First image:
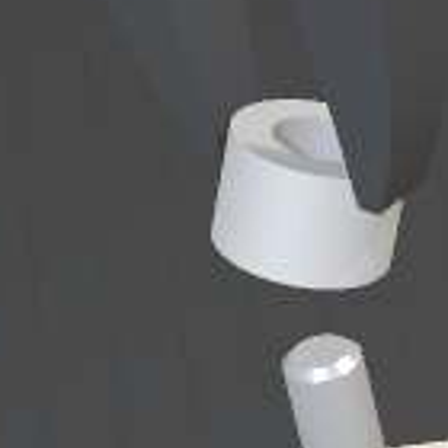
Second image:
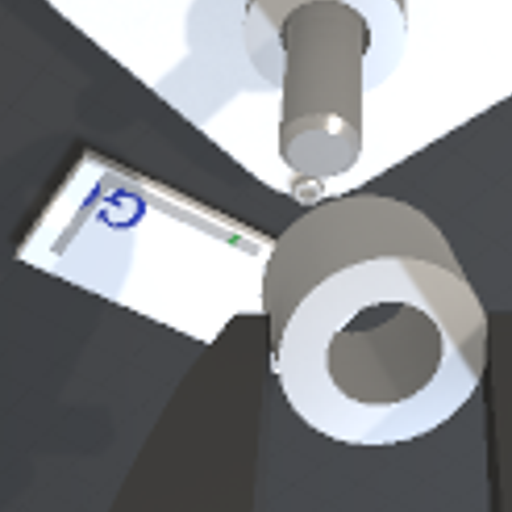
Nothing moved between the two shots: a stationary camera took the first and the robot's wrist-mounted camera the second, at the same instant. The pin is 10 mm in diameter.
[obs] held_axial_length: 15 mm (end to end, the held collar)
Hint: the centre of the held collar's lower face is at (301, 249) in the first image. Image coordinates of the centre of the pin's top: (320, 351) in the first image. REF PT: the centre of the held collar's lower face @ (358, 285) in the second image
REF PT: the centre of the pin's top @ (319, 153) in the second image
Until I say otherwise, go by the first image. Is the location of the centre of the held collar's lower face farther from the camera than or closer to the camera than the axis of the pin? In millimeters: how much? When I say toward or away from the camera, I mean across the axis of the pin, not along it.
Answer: Closer, 5.5 mm
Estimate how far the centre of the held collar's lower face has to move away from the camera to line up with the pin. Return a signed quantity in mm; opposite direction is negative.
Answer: 5.5
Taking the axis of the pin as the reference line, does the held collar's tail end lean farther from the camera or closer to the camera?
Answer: Farther
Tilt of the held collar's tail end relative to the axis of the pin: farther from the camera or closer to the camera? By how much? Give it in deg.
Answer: Farther, 3°
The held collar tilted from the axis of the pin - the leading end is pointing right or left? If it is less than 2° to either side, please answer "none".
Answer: Left
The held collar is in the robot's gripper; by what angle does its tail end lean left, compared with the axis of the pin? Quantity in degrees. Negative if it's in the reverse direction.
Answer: -21
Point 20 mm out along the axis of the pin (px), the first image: (286, 218)
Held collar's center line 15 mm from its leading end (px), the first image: (321, 139)
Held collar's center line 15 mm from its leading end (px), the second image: (385, 354)
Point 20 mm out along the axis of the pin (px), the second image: (313, 276)
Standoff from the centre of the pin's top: 18.6 mm
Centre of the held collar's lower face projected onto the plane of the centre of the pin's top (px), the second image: (359, 171)
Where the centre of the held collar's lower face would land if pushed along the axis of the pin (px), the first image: (332, 373)
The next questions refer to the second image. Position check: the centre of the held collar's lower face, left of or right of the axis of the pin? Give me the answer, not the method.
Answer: Right
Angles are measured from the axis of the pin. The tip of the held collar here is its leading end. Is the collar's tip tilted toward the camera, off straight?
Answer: No.
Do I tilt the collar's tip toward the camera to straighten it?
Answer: Yes.
